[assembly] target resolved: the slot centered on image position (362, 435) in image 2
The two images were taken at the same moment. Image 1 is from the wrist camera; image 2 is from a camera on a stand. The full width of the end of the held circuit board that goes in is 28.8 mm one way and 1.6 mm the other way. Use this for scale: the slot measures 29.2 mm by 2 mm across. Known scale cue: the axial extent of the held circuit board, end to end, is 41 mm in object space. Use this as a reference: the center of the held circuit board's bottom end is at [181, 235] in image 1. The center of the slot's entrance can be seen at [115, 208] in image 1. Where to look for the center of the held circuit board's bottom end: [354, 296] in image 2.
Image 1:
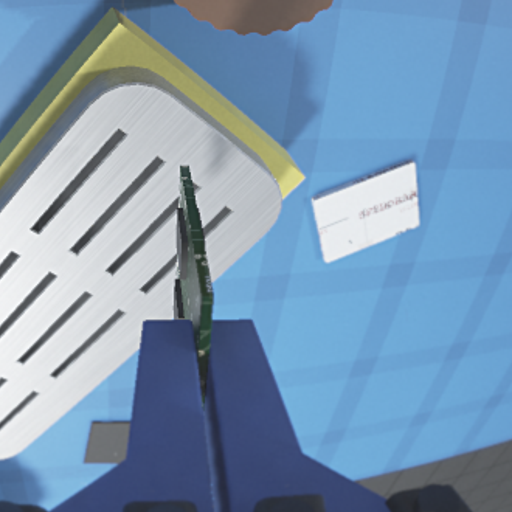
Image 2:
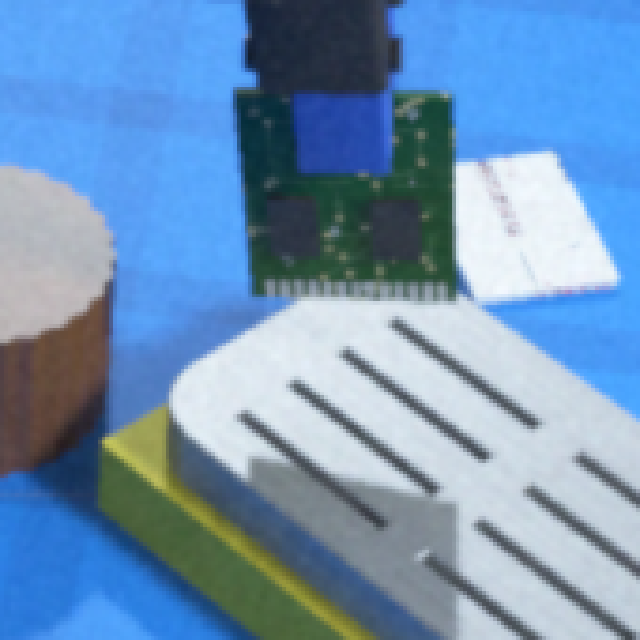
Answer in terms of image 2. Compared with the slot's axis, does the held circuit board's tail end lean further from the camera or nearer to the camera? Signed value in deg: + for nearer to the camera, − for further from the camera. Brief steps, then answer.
Leading end at [354, 296]
20 mm back along its center line: [348, 199]
If it were straight, that would be at [368, 186]
The difference has a component of 13.3 px nearer to the camera
At about 4.7 px/mm, that's 13.3 / 4.7 = 2.8 mm
Its tail end leans asin(2.8 / 20) = 8° that way, so its leading end points further from the camera
Final answer: 8
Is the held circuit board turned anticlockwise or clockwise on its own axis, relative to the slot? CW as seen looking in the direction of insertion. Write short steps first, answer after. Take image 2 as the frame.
Across its leading end, its midline runs from [252, 293] to [457, 300]
Matched to the slot, that would run from [282, 244] to [428, 350]
So it's rolled about 41° anticlockwise
Final answer: anticlockwise
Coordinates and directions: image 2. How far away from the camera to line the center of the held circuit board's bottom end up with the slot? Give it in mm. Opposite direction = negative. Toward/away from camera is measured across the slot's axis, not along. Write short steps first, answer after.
Image 2: leading end at [354, 296], slot at [362, 435]
Image 1: leading end at [181, 235], slot at [115, 208]
Let g be the gap along the axis, d the offset away from image 2's camera, and s the offset to the right in image 2
s ≈ -3.7 mm
In image 2 it looks 19.1 mm out along the axis: 0.73 g + 0.69 d = 19.1
In image 1 it looks 11.3 mm across the axis (right is positive): 0.99 d - 0.17 s = 11.3
Solving: g = 16.0 mm, d = 10.8 mm
Final answer: -10.8
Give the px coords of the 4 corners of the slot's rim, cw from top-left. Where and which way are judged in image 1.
[157, 156], [164, 162], [76, 255], [69, 251]
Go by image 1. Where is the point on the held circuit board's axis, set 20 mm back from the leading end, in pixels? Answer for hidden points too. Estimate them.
[189, 296]
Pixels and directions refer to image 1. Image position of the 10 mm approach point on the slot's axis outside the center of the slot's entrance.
[120, 236]
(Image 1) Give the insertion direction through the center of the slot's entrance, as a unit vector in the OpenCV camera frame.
[-0.14, -0.60, 0.78]
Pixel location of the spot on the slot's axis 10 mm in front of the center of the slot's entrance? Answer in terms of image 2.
[369, 383]
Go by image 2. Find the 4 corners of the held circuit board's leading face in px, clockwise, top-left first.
[252, 289], [457, 295], [457, 304], [251, 298]
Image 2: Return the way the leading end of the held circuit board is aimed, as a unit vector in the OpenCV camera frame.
[0.09, 0.61, 0.79]
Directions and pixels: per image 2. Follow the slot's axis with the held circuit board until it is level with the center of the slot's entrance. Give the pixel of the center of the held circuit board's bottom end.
[343, 380]
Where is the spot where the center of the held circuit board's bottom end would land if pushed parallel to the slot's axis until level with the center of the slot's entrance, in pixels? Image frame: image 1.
[166, 190]
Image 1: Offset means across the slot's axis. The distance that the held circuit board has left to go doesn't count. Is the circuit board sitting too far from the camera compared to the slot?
No
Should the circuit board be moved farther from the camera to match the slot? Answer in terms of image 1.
Yes
